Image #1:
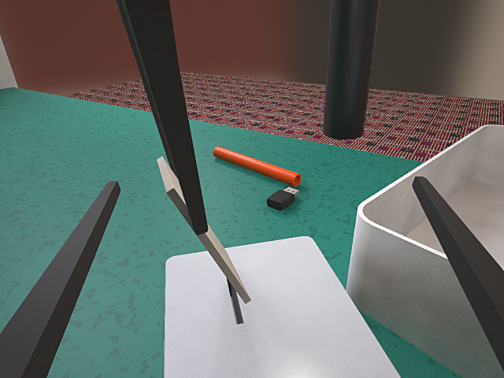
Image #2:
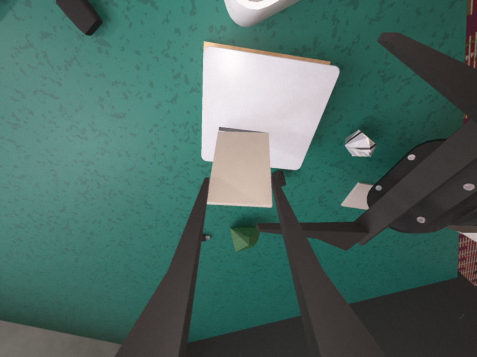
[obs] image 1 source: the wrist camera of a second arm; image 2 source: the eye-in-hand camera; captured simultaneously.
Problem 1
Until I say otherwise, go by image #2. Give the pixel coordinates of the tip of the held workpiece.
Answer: [243, 133]
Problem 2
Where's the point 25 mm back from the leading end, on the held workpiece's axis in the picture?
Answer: [241, 157]
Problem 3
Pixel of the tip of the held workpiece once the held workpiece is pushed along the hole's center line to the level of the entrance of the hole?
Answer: [242, 129]
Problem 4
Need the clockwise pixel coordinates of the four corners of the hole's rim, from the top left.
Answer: [218, 126], [266, 132], [265, 136], [218, 130]
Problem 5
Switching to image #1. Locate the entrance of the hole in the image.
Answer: [232, 290]
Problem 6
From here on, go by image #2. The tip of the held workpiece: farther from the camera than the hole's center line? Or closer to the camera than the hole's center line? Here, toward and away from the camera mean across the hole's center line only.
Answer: closer
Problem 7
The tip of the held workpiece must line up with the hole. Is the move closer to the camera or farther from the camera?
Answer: farther
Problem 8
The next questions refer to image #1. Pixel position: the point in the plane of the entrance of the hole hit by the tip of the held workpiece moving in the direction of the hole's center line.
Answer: [235, 289]
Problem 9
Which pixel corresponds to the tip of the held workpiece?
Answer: [235, 275]
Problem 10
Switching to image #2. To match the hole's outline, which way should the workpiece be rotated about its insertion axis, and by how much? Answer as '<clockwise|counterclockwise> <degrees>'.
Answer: clockwise 8
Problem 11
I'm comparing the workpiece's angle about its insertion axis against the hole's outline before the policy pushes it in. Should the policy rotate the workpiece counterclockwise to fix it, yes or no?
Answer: No.
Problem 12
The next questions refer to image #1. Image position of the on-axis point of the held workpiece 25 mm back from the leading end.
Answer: [210, 239]
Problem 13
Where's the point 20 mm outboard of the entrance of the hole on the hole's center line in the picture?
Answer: [230, 259]
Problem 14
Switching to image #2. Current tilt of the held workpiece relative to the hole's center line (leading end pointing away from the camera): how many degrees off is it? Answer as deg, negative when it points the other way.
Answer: -22
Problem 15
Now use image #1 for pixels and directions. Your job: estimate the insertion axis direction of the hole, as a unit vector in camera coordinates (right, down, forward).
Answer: [0.02, 0.88, 0.47]
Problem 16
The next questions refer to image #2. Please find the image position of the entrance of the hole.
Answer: [242, 131]
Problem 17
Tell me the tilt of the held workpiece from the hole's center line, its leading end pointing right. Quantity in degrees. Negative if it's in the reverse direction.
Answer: 9
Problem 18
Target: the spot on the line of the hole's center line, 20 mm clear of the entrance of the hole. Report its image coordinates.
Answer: [244, 140]
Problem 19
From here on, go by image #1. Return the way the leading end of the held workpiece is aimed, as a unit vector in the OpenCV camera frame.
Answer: [0.42, 0.77, 0.47]
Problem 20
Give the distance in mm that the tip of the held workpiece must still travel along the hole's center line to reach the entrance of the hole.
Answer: 9.4 mm
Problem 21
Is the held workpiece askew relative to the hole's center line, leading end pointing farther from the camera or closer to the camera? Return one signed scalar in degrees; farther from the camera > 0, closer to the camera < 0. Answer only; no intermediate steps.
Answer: 1
